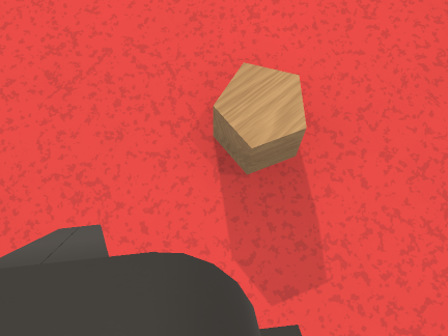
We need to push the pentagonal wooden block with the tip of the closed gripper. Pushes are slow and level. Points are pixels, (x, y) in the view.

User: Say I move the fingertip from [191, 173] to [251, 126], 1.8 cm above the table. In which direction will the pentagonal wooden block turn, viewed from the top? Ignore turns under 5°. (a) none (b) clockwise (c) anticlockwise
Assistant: a
